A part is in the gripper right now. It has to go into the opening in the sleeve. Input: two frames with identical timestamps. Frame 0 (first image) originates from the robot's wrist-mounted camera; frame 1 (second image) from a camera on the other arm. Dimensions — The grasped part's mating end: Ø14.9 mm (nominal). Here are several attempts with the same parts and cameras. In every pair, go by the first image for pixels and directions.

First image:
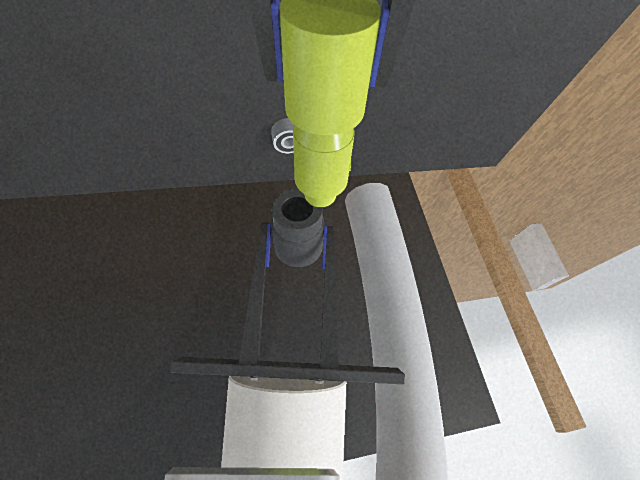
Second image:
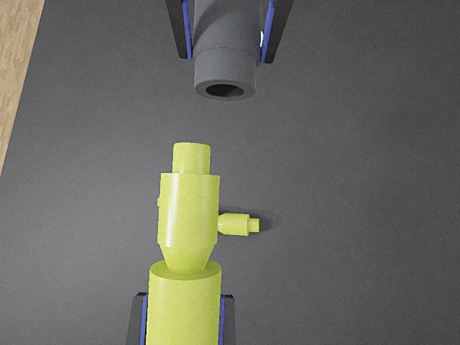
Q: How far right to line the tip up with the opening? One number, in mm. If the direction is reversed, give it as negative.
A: -11.8

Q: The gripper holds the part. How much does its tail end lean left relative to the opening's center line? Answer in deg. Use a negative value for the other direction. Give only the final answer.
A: 0

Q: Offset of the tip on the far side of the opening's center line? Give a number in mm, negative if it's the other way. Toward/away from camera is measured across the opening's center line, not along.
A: -12.5
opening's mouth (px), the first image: (297, 208)

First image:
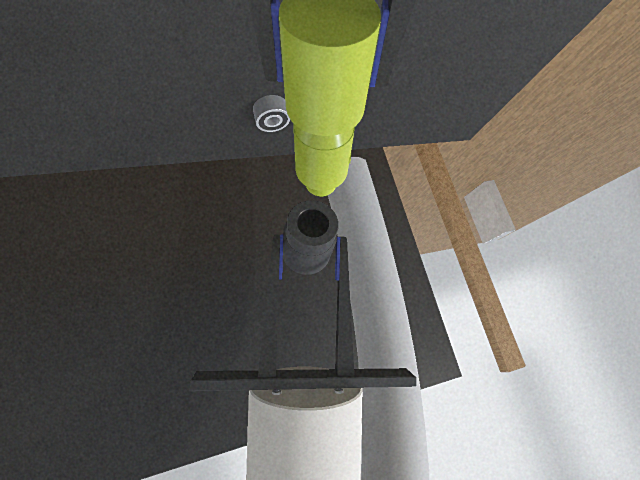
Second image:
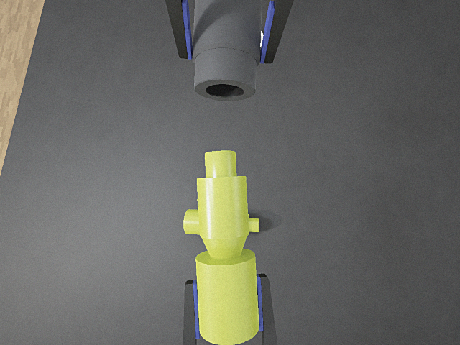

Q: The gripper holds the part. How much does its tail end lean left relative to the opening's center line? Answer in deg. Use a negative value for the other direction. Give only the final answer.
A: +6

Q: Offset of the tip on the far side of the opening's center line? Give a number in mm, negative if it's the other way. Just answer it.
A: +7.0
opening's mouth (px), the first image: (313, 222)

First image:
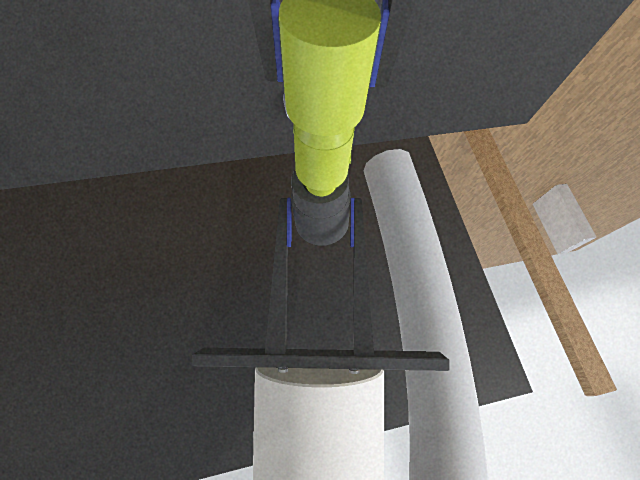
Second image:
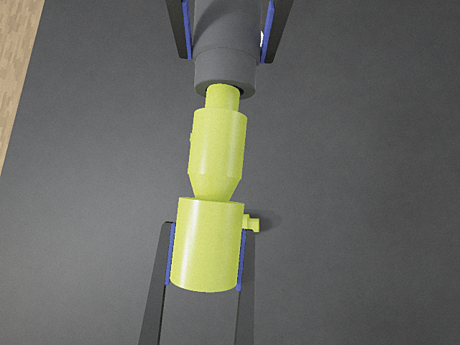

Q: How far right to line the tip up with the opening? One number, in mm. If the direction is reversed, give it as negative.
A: -0.4

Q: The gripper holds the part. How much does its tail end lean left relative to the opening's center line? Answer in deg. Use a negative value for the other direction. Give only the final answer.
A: -3

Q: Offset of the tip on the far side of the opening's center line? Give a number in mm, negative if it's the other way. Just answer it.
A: -3.0
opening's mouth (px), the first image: (319, 179)

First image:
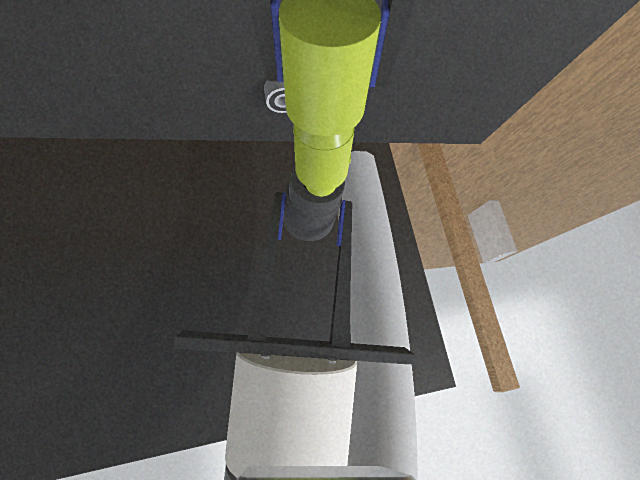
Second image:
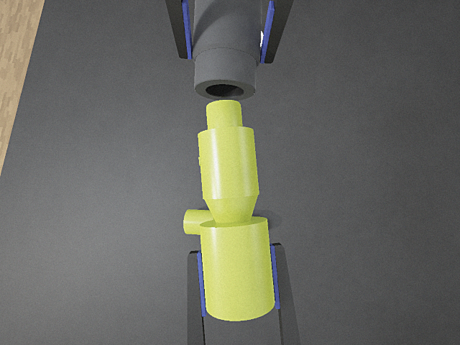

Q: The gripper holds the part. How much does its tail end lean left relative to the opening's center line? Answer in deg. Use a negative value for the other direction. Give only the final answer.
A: +7

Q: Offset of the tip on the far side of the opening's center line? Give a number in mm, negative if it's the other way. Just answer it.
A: -8.3
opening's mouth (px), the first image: (318, 180)

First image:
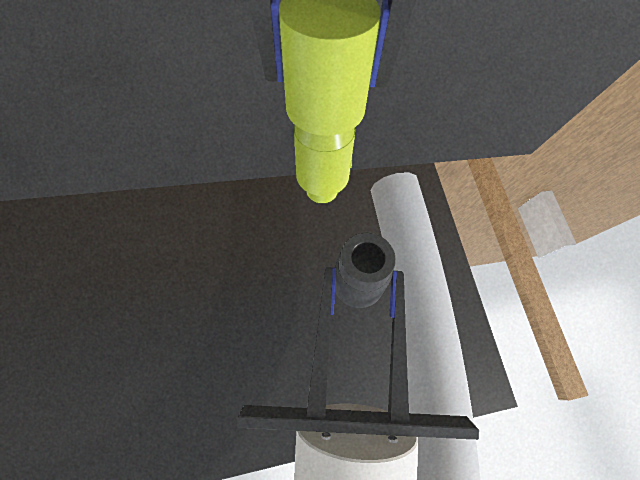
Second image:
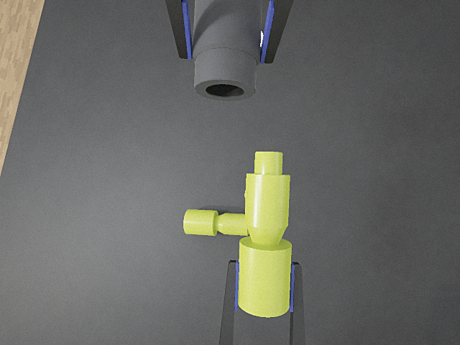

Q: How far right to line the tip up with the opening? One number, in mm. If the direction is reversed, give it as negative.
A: +28.8

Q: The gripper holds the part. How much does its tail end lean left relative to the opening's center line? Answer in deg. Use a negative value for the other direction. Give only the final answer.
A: +1

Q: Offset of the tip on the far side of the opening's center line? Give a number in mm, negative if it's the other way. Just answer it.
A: +18.2
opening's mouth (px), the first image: (368, 257)
